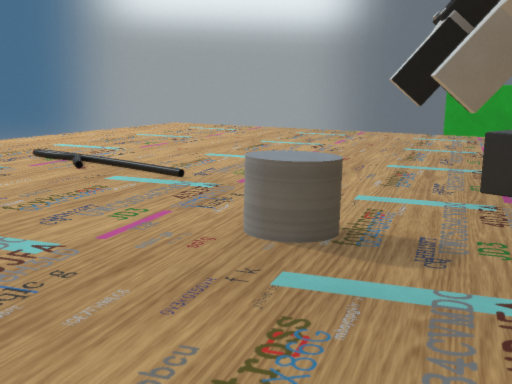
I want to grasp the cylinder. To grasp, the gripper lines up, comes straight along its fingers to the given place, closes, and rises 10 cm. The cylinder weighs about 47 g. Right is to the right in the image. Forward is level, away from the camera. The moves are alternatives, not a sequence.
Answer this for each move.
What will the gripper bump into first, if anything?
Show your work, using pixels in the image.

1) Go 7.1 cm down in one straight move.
Path of the gripper's tip: [424, 93] to [413, 250]
Height above the table: 6.4 cm to -0.8 cm
After 5.8 cm, a finger hits the table at [410, 214].
Answer: The table

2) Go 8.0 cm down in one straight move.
Path of the gripper's tip: [424, 93] to [411, 268]
Height above the table: 6.4 cm to -1.6 cm
After 5.8 cm, a finger hits the table at [410, 214].
Answer: The table

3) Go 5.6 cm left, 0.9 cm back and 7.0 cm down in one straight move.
Path of the gripper's tip: [424, 93] to [291, 250]
Height above the table: 6.4 cm to -0.7 cm
After 7.4 cm, a finger hits the table at [325, 214].
Answer: The table
